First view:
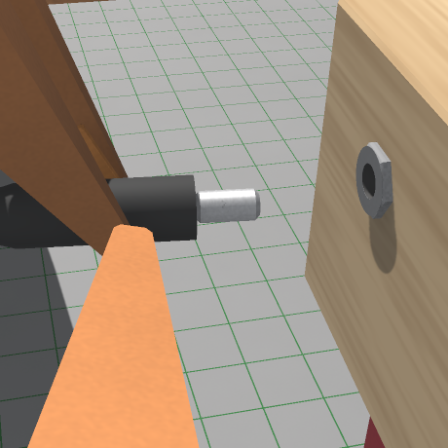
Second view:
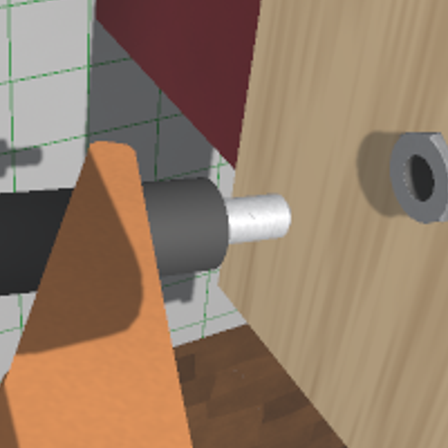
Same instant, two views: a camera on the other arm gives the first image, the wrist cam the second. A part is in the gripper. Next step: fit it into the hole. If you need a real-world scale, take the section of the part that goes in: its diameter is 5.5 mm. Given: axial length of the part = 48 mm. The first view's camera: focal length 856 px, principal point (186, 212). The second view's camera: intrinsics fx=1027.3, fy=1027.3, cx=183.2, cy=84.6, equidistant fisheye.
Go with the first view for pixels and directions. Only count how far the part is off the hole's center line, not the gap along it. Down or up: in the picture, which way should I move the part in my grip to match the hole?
up
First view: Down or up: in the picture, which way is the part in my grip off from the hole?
down
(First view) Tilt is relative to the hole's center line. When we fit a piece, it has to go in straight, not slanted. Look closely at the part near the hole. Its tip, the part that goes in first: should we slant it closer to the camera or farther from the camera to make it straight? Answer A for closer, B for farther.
B
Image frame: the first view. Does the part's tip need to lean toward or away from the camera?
It needs to lean away from the camera.
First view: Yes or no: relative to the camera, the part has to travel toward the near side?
No
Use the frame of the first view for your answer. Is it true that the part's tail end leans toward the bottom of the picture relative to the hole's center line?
No
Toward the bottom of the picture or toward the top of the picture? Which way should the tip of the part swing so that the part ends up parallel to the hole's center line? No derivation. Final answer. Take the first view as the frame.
Up
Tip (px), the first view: (258, 204)
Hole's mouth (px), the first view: (368, 181)
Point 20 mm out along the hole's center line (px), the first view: (258, 190)
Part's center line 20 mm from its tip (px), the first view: (141, 209)
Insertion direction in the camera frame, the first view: [0.98, -0.09, 0.16]
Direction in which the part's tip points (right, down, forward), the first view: [1.00, -0.05, 0.05]
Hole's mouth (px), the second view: (419, 178)
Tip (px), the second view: (282, 214)
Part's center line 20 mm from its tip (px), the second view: (136, 231)
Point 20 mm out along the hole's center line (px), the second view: (293, 209)
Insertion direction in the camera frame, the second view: [0.88, -0.15, 0.44]
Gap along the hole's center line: 20.2 mm
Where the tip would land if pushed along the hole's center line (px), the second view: (408, 183)
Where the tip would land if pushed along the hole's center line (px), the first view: (371, 194)
